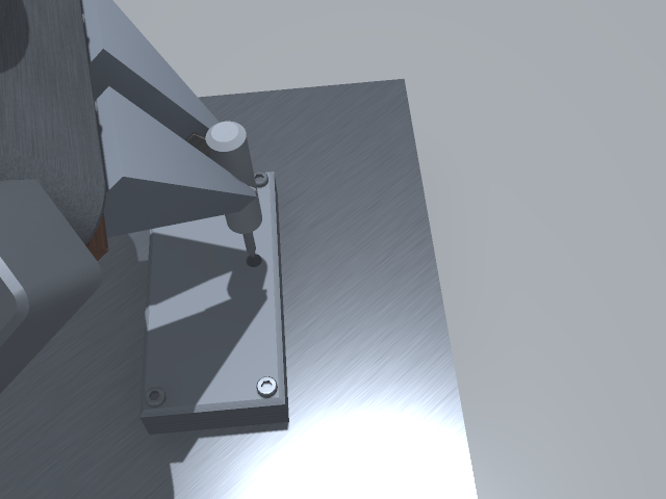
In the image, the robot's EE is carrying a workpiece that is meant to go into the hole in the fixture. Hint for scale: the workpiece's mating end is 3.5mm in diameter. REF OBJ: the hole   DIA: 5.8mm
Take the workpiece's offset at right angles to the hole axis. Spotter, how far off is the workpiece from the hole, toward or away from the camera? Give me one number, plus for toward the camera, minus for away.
-1 mm
